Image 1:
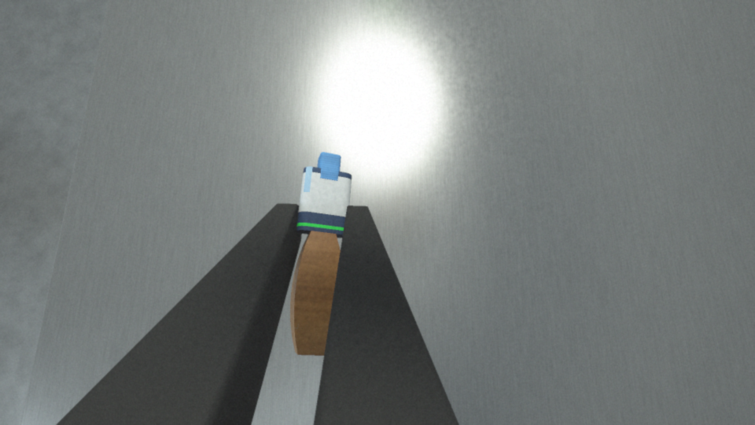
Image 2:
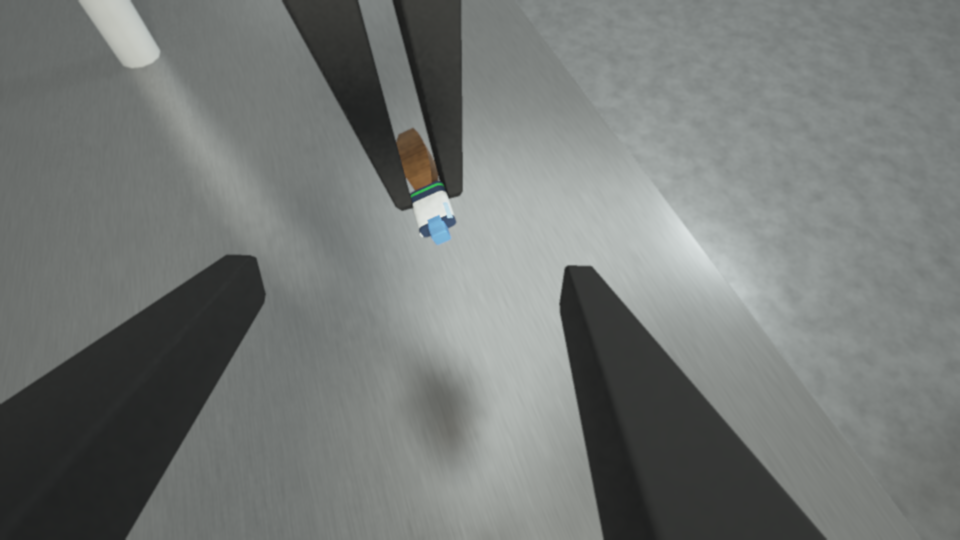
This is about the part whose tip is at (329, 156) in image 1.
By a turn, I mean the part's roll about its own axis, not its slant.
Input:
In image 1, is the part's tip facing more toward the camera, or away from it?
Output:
away

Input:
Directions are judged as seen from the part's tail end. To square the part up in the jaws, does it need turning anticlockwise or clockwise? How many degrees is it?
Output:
anticlockwise, 17°

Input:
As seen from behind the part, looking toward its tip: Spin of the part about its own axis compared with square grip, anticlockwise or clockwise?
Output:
clockwise

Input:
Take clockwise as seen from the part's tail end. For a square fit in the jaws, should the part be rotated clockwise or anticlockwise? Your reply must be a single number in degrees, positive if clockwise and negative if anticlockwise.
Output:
-17

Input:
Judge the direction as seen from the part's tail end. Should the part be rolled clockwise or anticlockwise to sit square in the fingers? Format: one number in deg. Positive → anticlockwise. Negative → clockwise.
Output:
+17
